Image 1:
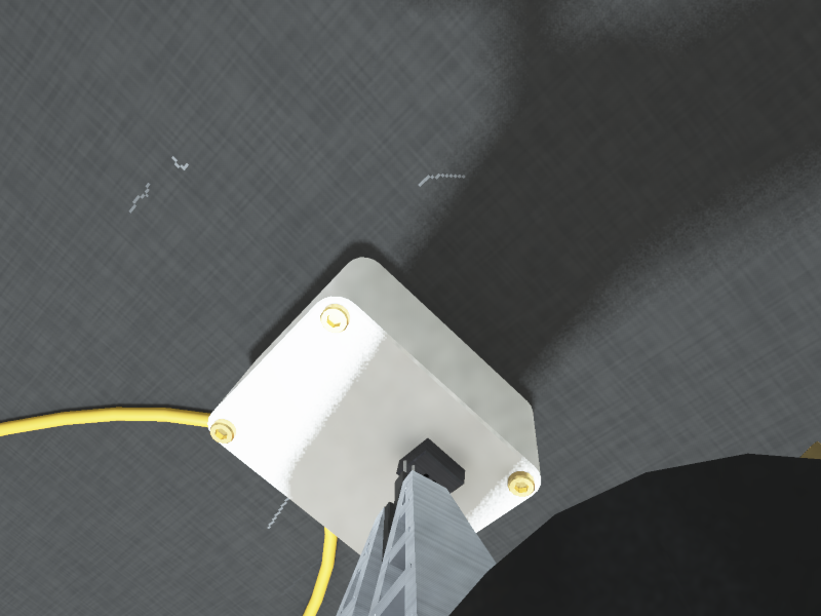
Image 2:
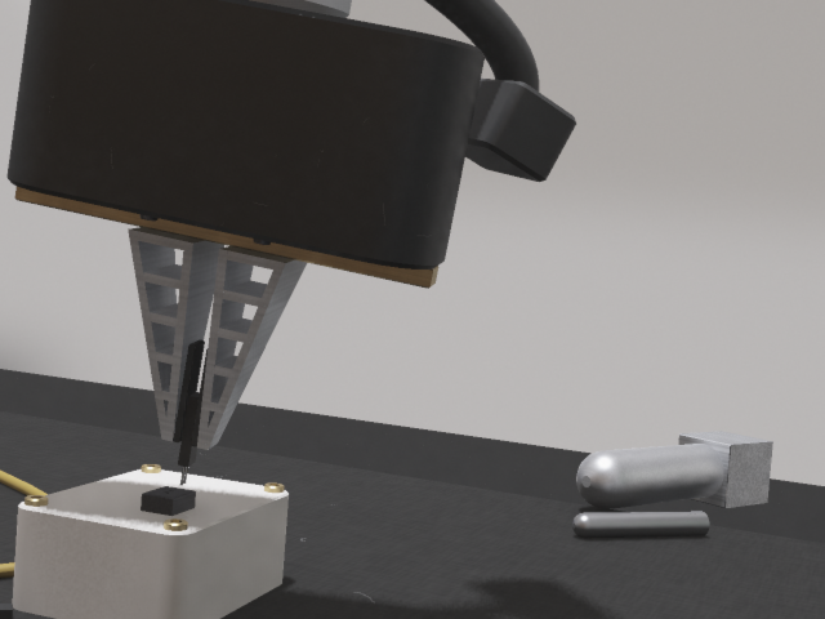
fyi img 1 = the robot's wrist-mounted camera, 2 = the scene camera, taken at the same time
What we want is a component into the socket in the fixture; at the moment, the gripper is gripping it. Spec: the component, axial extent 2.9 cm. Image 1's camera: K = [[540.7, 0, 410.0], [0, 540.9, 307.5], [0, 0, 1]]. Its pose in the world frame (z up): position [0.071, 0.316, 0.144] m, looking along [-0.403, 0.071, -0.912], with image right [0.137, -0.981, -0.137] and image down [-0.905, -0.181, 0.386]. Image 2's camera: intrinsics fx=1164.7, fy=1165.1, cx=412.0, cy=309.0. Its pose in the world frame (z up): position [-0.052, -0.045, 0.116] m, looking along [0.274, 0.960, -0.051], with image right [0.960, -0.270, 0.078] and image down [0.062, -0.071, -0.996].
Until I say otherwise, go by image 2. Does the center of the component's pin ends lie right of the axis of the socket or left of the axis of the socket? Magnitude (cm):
0.4 cm right
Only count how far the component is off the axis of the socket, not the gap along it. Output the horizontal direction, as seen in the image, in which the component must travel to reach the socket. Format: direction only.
left
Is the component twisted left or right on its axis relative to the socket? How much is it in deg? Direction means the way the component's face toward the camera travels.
11° right
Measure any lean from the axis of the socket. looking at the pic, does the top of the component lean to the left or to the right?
right
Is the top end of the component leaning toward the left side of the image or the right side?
Right side
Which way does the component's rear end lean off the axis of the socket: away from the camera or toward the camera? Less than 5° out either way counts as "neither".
Toward
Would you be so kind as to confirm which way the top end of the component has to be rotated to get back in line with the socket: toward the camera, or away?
Away
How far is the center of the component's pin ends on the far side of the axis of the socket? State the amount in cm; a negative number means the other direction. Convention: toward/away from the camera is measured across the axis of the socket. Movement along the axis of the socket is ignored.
0.6
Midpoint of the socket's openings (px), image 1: (429, 479)
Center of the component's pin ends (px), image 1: (409, 464)
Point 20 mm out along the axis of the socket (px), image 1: (420, 541)
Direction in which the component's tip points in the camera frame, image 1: [-0.01, -0.34, 0.94]
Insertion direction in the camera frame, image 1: [0.14, -0.39, 0.91]
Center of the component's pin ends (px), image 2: (182, 484)
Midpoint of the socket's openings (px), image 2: (169, 491)
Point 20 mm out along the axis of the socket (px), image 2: (173, 426)
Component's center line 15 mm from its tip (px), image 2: (190, 438)
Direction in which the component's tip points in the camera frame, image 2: [-0.19, 0.97, 0.16]
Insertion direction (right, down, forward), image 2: [-0.08, 1.00, 0.05]
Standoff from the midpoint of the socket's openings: 0.1 cm
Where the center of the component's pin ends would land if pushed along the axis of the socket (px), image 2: (182, 488)
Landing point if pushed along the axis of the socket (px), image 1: (410, 460)
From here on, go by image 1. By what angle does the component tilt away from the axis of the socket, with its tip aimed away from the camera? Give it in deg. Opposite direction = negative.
4
